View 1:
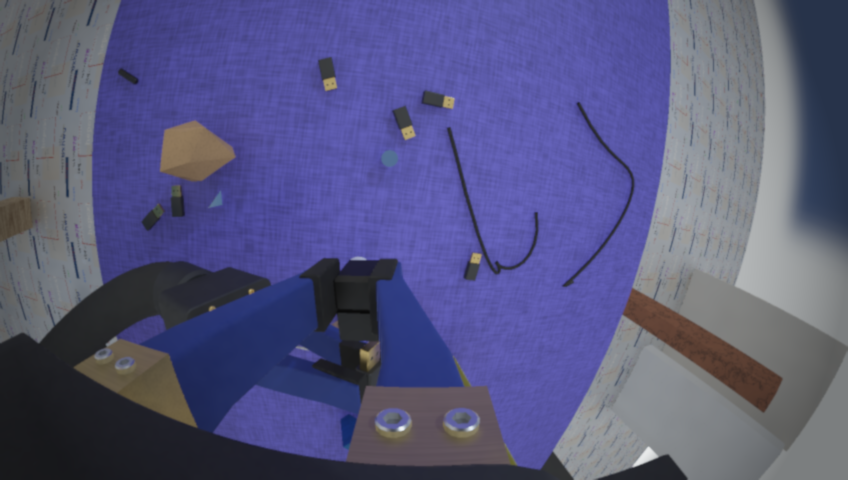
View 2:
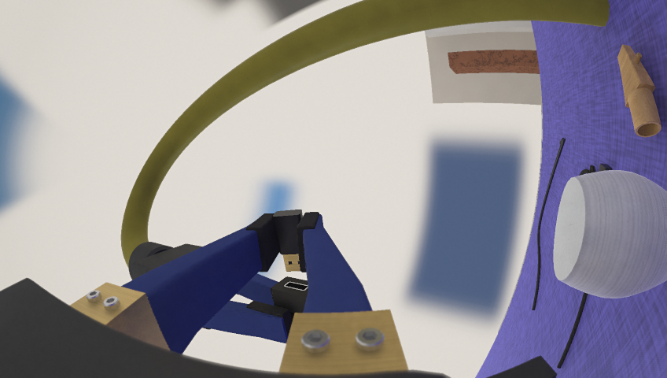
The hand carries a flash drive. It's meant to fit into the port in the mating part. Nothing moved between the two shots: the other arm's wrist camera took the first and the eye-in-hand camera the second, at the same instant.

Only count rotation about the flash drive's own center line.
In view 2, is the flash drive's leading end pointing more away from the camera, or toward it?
Away
